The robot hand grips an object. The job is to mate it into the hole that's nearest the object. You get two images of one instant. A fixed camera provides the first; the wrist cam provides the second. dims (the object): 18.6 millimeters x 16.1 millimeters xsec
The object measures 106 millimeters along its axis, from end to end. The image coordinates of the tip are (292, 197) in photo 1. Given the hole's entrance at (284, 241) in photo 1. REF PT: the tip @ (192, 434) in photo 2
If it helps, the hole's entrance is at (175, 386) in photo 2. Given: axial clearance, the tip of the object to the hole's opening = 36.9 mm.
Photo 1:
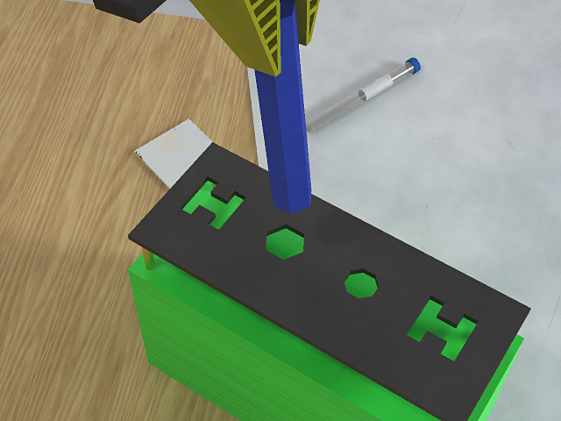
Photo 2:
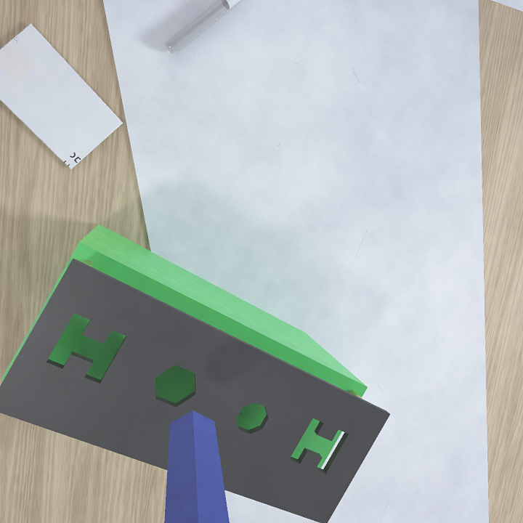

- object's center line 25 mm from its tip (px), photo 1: (288, 160)
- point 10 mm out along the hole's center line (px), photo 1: (285, 229)
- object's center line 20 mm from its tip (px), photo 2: (193, 466)
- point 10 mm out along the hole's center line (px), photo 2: (177, 396)
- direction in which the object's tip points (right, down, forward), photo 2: [-0.18, -0.12, 0.98]
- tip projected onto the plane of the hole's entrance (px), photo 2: (182, 388)
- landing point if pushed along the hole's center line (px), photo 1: (290, 244)
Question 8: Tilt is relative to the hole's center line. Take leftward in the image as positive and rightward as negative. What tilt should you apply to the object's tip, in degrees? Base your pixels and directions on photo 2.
5°
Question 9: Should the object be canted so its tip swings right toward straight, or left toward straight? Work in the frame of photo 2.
Left
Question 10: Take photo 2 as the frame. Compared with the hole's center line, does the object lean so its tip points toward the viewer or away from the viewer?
away
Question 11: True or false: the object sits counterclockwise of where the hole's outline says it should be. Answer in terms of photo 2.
False.
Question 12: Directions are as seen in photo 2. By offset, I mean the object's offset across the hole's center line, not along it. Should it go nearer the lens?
Yes
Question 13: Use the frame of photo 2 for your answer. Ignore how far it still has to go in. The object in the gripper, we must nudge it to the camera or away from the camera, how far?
To the camera, 2.0 mm.
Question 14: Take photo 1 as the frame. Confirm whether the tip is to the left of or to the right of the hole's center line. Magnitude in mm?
right, 2.8 mm
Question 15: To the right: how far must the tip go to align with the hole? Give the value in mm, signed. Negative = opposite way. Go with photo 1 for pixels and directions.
-2.8
